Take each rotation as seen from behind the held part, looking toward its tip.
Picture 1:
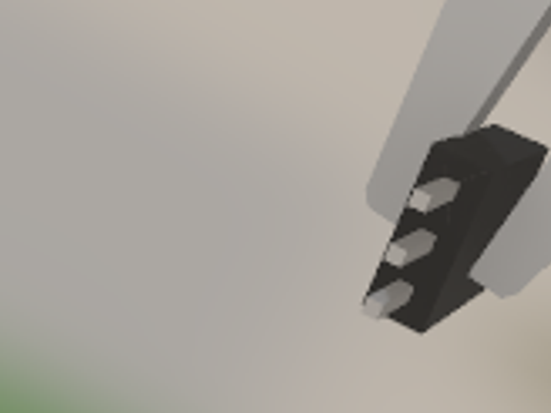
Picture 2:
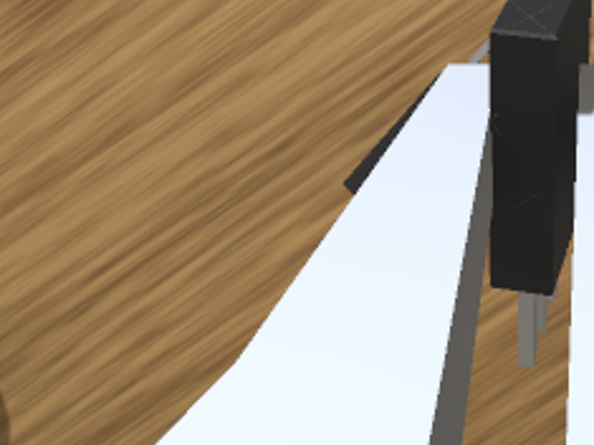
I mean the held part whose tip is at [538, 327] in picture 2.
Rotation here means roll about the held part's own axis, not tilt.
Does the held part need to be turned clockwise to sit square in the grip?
no
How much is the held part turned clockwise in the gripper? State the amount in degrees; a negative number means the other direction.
10
